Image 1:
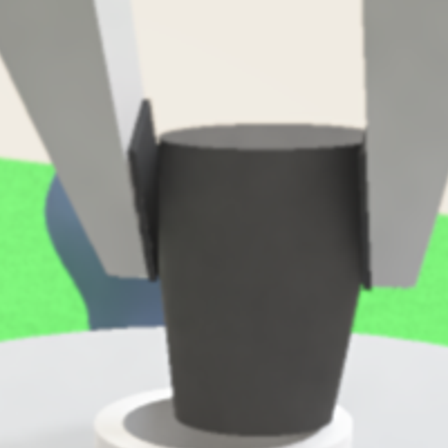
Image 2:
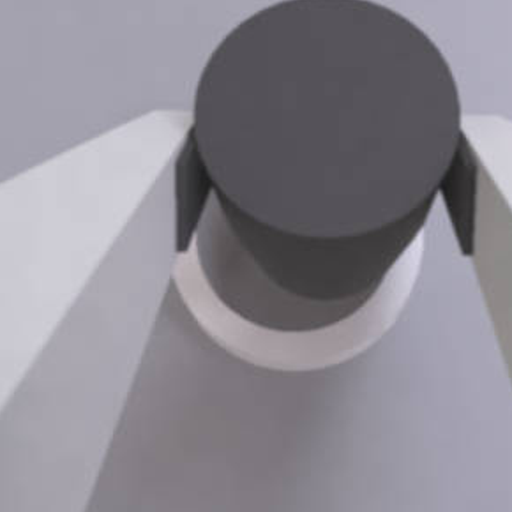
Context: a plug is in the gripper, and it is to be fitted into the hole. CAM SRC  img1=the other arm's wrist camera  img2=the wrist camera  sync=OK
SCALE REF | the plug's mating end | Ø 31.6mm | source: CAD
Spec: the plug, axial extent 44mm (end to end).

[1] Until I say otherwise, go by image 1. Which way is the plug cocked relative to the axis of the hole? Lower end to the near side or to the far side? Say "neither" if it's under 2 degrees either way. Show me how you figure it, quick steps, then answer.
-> Lower end at [253, 416]
30 mm back along its center line: [263, 227]
If it were straight, that would be at [260, 229]
The difference has a component of 2.1 px to the far side
At about 1.37 px/mm, that's 2.1 / 1.37 = 1.5 mm
Its top leans asin(1.5 / 30) = 3° that way, so its lower end points to the near side
Final answer: near side
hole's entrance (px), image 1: [221, 421]
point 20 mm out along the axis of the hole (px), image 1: [225, 299]
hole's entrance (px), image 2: [295, 231]
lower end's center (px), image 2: [325, 223]
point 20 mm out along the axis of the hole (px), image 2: [292, 194]
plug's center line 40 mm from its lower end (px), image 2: [327, 122]
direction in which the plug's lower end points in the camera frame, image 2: [-0.03, 0.44, 0.90]
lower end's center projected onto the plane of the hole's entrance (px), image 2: [325, 224]
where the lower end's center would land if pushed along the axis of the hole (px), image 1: [252, 421]

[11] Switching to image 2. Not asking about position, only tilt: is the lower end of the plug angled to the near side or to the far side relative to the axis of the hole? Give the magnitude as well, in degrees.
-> near side, 3 degrees
